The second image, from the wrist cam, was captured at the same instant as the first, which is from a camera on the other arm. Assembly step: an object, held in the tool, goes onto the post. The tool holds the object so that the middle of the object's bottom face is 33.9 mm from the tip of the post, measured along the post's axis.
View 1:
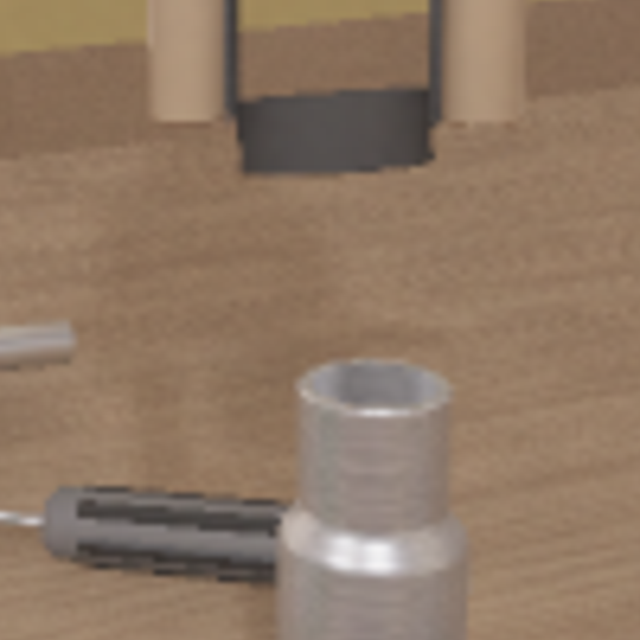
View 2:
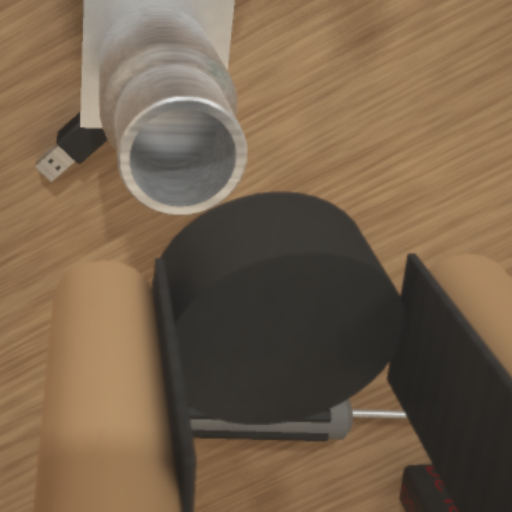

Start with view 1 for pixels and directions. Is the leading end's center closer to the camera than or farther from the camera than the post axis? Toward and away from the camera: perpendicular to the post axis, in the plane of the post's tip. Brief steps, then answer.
View 1: leading end at (336, 167), post at (374, 384)
View 2: leading end at (259, 278), post at (182, 159)
Let g be the gap along the axis, d the offset away from view 1's camera, and s the offset to the right in view 1
s ≈ -6.0 mm
In view 1 it looks 32.1 mm out along the axis: 0.93 g + 0.36 d = 32.1
In view 2 it looks 17.5 mm out along the axis: 0.43 g + 0.87 d - 0.25 s = 17.5
Solving: g = 33.9 mm, d = 1.6 mm
=> farther

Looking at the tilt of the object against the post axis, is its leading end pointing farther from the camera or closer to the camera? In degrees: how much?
closer, 10°
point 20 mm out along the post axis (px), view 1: (376, 259)
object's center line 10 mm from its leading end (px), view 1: (331, 101)
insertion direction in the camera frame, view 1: [0.05, 0.97, 0.23]
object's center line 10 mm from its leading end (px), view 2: (283, 338)
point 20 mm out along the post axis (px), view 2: (198, 215)
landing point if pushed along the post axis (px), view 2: (216, 166)
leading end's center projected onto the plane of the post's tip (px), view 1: (334, 379)
